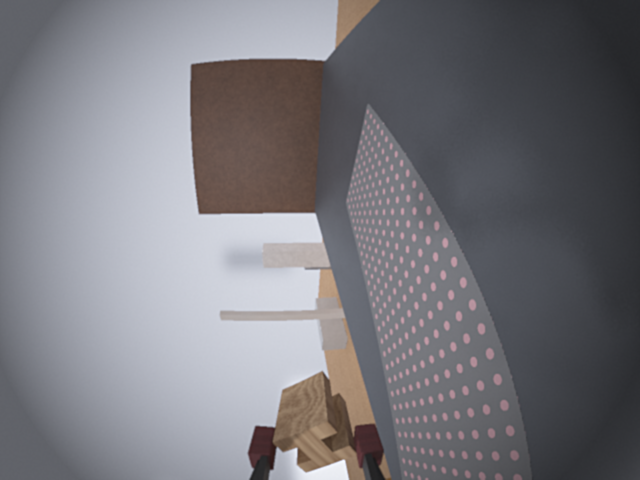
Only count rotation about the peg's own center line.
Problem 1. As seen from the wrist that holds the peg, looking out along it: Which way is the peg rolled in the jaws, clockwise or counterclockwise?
Counterclockwise
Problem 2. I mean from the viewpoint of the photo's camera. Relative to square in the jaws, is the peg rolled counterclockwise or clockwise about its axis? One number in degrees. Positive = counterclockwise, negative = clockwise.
30
